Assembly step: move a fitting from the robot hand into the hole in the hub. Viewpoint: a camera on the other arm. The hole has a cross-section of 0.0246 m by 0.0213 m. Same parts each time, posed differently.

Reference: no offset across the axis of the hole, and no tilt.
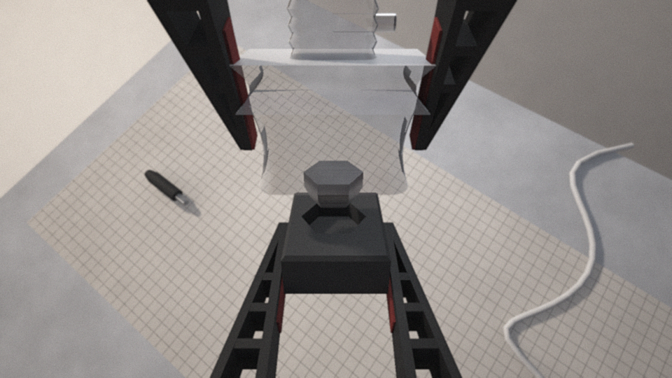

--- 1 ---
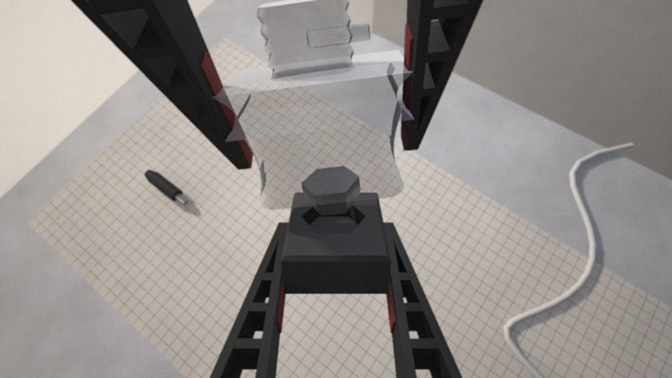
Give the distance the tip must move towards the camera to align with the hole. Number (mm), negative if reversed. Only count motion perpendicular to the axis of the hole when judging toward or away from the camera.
+1.9

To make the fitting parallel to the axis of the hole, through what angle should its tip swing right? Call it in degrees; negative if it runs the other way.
-7

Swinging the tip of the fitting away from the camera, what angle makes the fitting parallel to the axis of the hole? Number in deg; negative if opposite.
-3

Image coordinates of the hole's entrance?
[333, 216]

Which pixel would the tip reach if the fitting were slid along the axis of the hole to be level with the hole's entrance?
[333, 213]
